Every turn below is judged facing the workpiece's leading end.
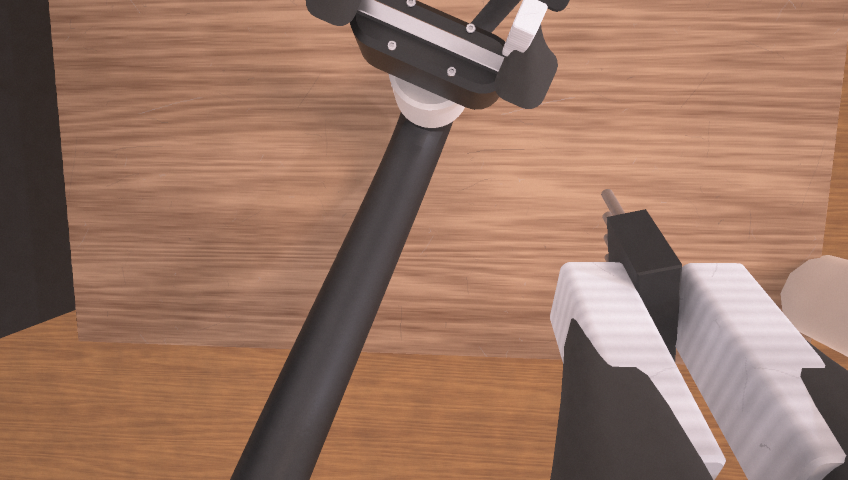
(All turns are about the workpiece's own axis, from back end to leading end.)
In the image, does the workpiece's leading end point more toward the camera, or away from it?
Away
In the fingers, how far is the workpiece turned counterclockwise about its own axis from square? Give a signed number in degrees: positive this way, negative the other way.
-15.1
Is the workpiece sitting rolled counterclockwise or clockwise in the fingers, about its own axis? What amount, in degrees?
15.1° clockwise
